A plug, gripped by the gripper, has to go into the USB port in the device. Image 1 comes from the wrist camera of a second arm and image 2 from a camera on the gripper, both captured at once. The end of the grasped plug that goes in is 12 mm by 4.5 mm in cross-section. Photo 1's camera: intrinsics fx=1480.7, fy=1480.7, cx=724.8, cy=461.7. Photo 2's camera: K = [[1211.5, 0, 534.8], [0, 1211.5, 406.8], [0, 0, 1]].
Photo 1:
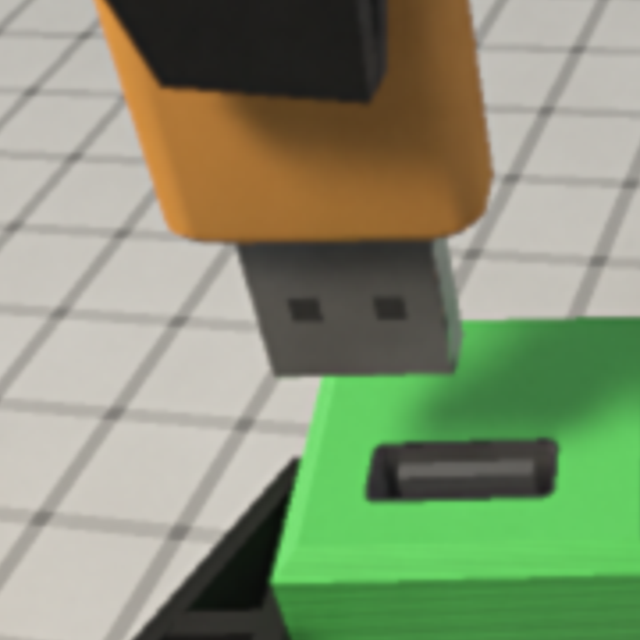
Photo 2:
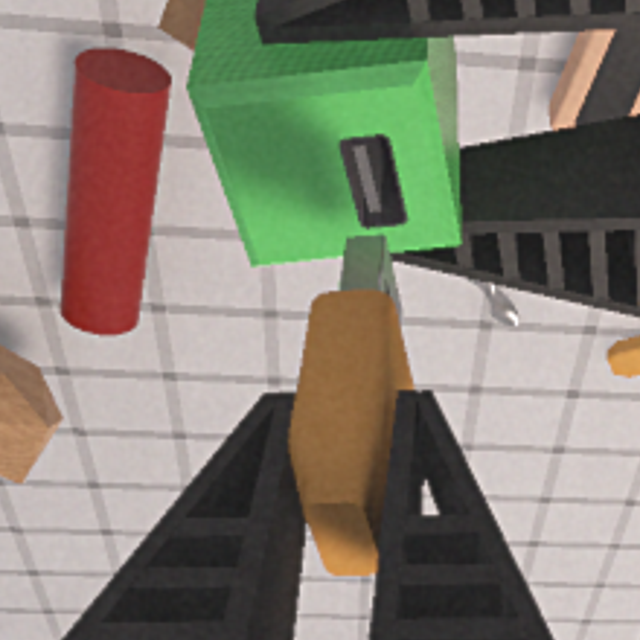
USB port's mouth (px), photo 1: (462, 470)
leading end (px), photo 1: (369, 357)
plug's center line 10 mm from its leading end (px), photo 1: (340, 230)
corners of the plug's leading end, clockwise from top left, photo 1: (285, 337), (464, 334), (456, 377), (271, 380)
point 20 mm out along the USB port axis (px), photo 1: (417, 244)
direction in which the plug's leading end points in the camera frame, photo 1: [0.01, 0.73, 0.68]
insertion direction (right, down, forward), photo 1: [0.01, 0.70, 0.72]
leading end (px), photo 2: (375, 274)
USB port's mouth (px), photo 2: (374, 183)
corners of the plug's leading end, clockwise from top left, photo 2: (345, 235), (385, 232), (403, 310), (365, 312)
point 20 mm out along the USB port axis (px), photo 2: (368, 302)
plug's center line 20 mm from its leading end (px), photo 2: (359, 406)
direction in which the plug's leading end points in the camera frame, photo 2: [-0.01, -0.76, 0.65]
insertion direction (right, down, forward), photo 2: [-0.06, -0.75, 0.66]
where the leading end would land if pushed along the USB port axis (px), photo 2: (378, 214)
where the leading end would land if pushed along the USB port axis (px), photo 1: (397, 466)

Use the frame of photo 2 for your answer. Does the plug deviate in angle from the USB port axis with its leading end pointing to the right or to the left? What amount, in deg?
2.8° right

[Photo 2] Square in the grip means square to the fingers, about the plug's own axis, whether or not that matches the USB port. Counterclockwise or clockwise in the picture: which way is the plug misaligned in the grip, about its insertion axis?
counterclockwise

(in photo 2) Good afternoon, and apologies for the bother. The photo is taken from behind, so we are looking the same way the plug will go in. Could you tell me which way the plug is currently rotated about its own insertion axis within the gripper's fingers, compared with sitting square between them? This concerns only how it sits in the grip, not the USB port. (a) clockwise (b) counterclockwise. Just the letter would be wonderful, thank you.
b

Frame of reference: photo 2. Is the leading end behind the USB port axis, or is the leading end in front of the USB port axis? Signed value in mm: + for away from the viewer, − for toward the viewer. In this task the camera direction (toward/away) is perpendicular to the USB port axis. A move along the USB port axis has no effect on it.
5

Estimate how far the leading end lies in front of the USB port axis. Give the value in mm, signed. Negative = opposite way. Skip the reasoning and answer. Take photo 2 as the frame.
-5

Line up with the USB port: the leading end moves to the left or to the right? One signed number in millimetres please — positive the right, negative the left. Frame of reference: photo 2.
-1

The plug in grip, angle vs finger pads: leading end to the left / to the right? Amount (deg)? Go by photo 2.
0.6° right

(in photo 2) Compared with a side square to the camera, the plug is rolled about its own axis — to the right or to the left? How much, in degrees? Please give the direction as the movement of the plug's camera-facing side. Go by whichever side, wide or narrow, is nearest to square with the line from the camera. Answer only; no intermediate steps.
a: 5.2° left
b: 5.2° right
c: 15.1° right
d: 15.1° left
d

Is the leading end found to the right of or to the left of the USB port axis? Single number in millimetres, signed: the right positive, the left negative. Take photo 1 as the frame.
-4
